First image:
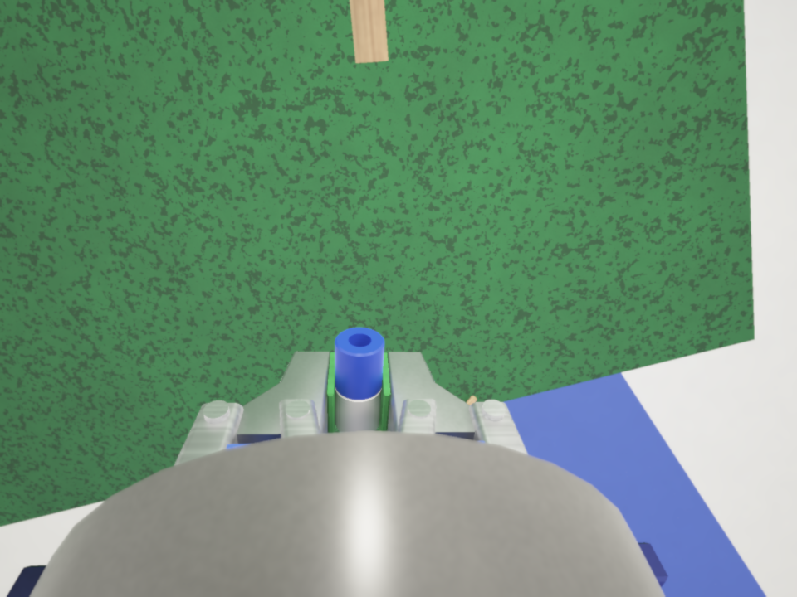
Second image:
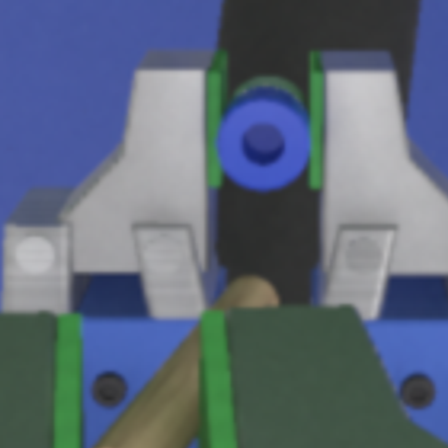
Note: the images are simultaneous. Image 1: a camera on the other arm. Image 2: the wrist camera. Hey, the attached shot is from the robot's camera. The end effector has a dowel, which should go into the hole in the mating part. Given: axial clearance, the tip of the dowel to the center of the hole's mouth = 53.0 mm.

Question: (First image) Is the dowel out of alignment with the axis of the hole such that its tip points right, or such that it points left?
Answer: Right
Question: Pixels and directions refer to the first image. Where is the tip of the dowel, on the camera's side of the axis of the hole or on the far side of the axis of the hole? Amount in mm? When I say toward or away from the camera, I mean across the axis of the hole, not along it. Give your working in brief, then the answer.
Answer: Tip at [371, 61], hole at [359, 340]
Gap along the axis ≈ 53.0 mm
Pushed straight in, it lands at [361, 356]
Its miss has a component of 16.2 px towards the camera
Scale that way ≈ 2.84 px/mm
Offset = 16.2 / 2.84 = 5.7 mm
Answer: Camera's side, 5.7 mm
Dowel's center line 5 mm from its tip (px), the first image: [368, 21]
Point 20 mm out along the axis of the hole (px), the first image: [362, 254]
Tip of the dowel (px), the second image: [250, 304]
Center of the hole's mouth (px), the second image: [263, 144]
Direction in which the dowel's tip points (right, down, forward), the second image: [0.13, -0.12, 0.98]
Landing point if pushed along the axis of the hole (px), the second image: [266, 194]
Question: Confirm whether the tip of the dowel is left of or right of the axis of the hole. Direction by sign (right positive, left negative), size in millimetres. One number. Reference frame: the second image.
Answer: 0.3
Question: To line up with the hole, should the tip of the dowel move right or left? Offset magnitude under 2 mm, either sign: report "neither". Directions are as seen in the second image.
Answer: neither
